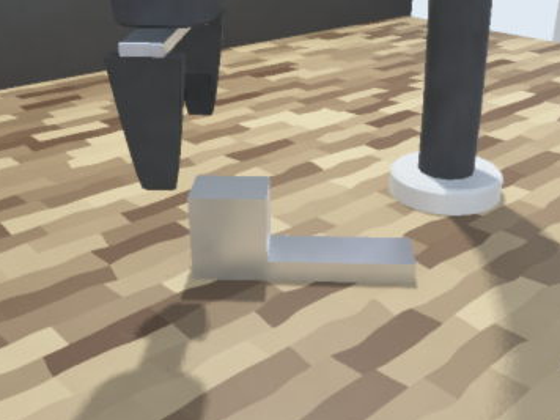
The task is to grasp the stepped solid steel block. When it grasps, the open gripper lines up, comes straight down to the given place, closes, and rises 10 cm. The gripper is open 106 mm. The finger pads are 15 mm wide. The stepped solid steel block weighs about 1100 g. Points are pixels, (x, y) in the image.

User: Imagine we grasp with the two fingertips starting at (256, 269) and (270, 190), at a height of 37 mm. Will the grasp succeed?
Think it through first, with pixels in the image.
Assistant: Way in: clear.
The fingers overlap it by 20 mm from their tips.
Width at the pads: 36 mm
Once gripped, the pads press on it head-on.
Weight: about 1100 g
Center of mass: (267, 237), 1 mm horizontally from the middle of where it's gripped
The pads can hold that.
Answer: Yes
